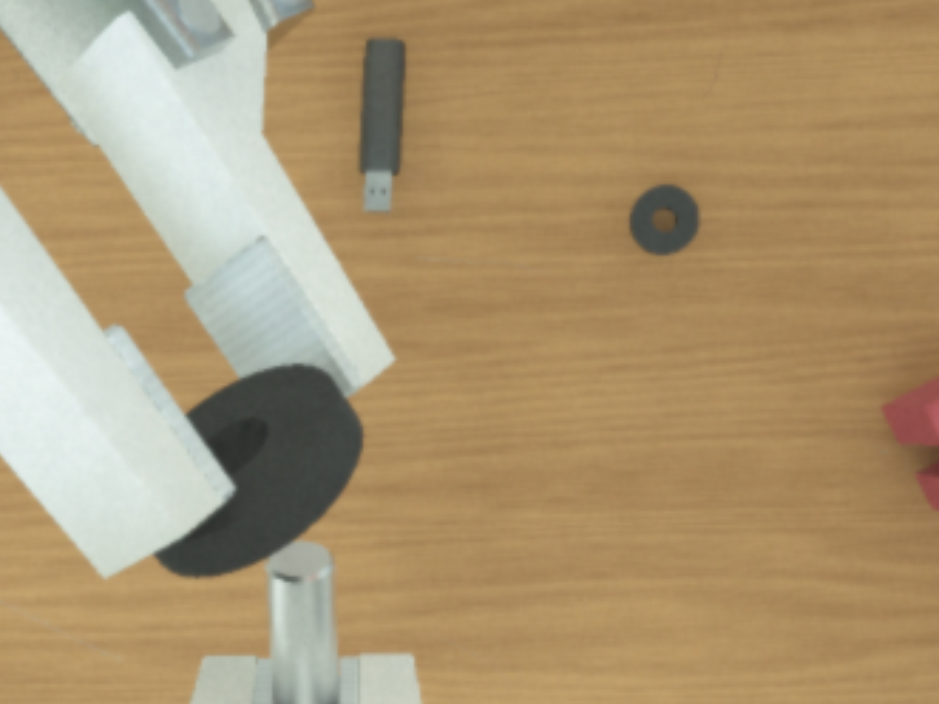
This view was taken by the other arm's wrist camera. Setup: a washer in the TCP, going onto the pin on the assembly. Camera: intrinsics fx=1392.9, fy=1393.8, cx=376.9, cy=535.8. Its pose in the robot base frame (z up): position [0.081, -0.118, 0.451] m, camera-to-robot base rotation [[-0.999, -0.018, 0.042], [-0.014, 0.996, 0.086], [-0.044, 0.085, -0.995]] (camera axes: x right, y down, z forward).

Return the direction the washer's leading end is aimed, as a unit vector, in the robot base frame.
[-0.47, 0.71, -0.53]
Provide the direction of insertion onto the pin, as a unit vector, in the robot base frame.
[0.00, 0.88, -0.48]
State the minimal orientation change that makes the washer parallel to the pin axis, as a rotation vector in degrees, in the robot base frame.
[7, -13, -24]
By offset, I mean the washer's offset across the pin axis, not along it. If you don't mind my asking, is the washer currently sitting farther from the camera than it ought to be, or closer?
closer
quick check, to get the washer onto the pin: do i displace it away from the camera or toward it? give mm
away from the camera, 2.4 mm
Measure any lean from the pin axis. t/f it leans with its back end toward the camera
true
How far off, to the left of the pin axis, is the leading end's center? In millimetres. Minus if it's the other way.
+3.4
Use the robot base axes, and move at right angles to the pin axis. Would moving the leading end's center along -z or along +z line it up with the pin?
-z
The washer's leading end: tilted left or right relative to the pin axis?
right
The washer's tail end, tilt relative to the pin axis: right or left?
left
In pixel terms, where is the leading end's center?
(258, 487)
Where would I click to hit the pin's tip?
(299, 558)
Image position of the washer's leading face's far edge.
(252, 422)
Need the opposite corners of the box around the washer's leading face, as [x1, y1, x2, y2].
[155, 401, 364, 579]
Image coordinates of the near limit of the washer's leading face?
(264, 561)
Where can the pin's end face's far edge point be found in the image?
(298, 541)
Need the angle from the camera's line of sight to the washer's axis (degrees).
60
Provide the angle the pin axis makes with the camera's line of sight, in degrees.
55
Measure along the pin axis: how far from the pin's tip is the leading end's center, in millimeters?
9.5 mm
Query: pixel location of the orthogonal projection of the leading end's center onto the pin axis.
(295, 470)
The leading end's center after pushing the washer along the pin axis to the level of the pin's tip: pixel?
(263, 575)
